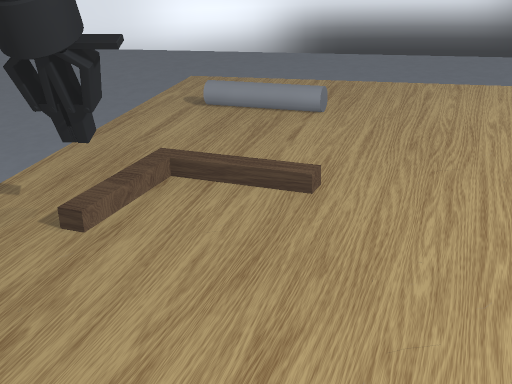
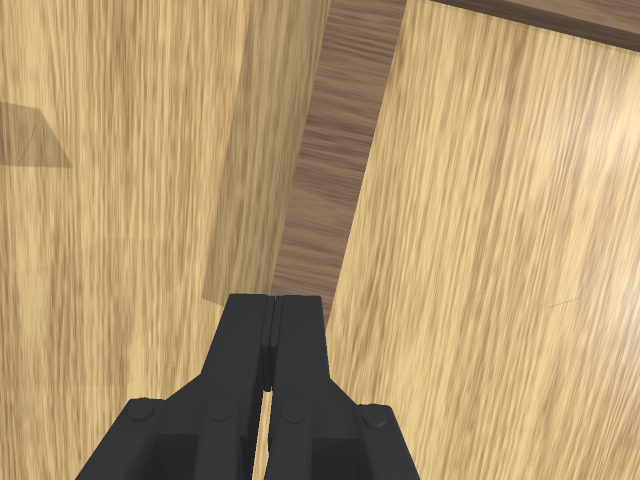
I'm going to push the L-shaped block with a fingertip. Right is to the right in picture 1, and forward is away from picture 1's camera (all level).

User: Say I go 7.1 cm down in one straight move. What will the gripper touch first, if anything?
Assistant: The L-shaped block
